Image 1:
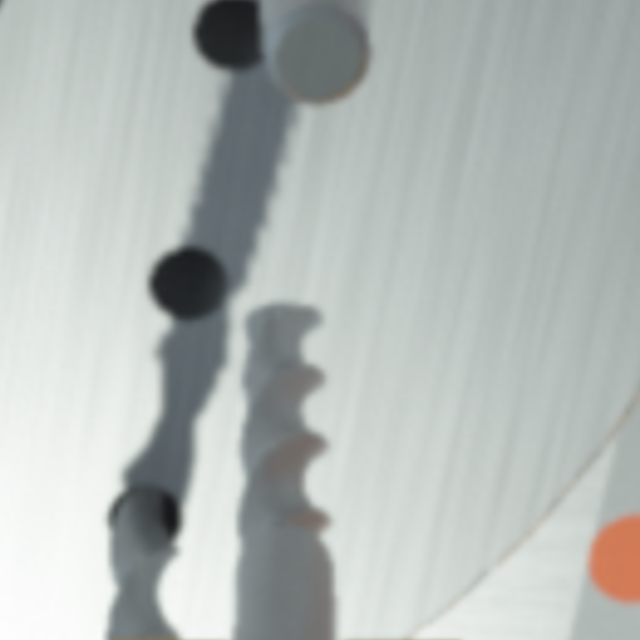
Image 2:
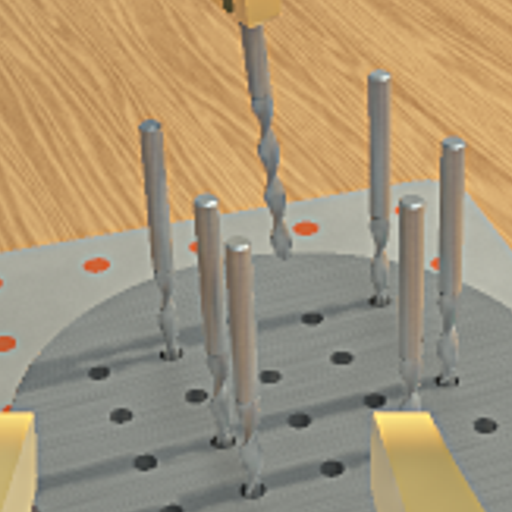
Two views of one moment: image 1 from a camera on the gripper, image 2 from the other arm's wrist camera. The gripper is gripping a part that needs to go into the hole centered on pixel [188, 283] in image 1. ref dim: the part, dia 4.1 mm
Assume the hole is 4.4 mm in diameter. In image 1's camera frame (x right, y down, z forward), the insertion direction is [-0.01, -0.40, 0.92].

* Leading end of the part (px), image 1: (284, 320)
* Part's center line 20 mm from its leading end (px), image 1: (284, 443)
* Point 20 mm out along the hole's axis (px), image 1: (189, 432)
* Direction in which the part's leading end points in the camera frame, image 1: [0.01, -0.31, 0.95]
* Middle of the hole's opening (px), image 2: (311, 318)
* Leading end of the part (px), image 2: (282, 255)
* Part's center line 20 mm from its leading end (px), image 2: (270, 169)
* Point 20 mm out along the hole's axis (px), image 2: (309, 231)
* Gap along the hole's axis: 1.32 cm
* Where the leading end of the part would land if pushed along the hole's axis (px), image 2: (285, 312)
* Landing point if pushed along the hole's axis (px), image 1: (277, 229)

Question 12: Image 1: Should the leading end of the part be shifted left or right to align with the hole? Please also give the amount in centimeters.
0.50 cm left

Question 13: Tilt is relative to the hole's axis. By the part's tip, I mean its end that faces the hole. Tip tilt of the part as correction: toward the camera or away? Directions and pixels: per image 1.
As correction, the tip should be tilted 6° toward the camera.

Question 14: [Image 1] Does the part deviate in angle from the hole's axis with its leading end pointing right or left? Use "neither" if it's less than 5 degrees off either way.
neither

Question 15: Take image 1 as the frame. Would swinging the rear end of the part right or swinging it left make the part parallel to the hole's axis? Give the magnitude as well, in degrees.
1 degree right

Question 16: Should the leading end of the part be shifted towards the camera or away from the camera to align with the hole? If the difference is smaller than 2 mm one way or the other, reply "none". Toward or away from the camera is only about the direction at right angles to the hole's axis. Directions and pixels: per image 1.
Away

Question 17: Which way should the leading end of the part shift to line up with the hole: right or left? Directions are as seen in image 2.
Right

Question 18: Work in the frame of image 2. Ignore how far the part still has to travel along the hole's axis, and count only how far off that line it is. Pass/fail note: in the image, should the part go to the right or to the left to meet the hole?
To the right
